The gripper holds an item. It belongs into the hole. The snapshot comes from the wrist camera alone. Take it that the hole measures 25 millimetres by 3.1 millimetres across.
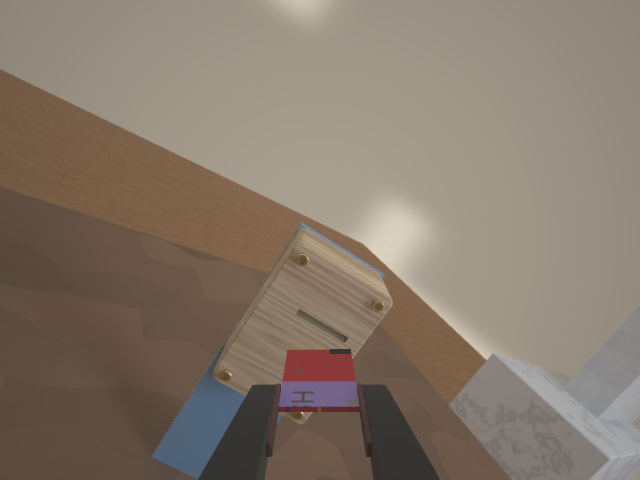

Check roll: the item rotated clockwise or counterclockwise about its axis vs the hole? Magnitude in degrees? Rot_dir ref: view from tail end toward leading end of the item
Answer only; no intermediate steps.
Counterclockwise, 33°
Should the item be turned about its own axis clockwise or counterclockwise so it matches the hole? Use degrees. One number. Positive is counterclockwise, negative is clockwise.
-33
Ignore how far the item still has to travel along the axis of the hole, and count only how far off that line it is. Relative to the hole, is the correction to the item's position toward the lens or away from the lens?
Toward the lens
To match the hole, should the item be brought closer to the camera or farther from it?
Closer
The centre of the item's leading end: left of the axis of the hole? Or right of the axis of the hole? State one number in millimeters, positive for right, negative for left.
-1.4
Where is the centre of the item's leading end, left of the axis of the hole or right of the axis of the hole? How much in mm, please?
Left, 1.4 mm
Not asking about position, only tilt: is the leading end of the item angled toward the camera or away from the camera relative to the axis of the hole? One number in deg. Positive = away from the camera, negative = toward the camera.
0
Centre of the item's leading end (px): (319, 351)
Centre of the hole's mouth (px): (322, 326)
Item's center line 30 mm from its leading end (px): (319, 405)
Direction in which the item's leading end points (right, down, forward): [0.00, -0.25, 0.97]
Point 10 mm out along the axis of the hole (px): (322, 338)
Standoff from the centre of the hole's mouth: 17.7 mm
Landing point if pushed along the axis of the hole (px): (319, 328)
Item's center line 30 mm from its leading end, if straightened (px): (319, 405)
